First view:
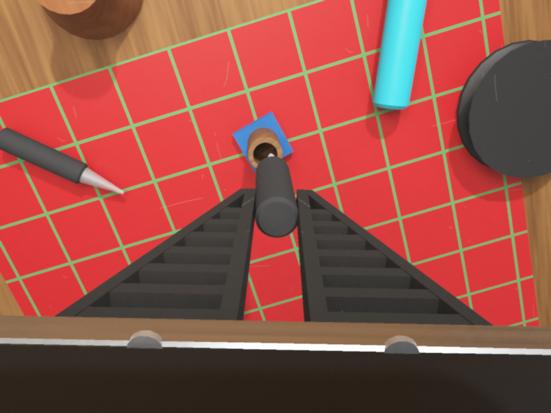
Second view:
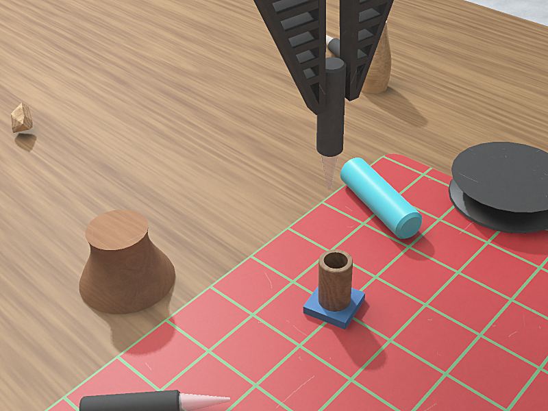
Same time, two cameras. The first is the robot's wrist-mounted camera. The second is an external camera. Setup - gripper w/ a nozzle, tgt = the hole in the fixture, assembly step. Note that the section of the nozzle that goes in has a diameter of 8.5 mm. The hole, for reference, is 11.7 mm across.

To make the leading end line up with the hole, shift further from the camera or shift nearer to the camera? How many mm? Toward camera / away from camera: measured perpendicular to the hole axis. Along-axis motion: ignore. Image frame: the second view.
Nearer, 7 mm
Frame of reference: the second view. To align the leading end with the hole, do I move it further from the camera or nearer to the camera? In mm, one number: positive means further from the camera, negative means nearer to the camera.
-7
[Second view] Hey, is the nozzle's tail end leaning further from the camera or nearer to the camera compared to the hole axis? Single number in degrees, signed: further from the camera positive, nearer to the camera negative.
-2
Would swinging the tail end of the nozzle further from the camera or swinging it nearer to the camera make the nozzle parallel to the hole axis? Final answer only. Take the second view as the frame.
Further
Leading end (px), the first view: [271, 155]
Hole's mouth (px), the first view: [265, 154]
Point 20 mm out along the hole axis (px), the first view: [267, 165]
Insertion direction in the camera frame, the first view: [-0.06, -0.33, 0.94]
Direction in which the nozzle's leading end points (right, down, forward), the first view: [-0.03, -0.35, 0.93]
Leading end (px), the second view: [328, 189]
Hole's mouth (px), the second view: [335, 260]
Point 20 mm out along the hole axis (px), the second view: [336, 229]
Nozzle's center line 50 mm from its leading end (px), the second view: [330, 96]
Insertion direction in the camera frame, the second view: [0.03, 0.77, 0.63]
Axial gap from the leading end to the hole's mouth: 38 mm
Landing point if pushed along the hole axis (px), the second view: [327, 250]
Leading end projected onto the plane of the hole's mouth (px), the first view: [267, 137]
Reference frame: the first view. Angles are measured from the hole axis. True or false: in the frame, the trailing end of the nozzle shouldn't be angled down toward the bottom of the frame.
True
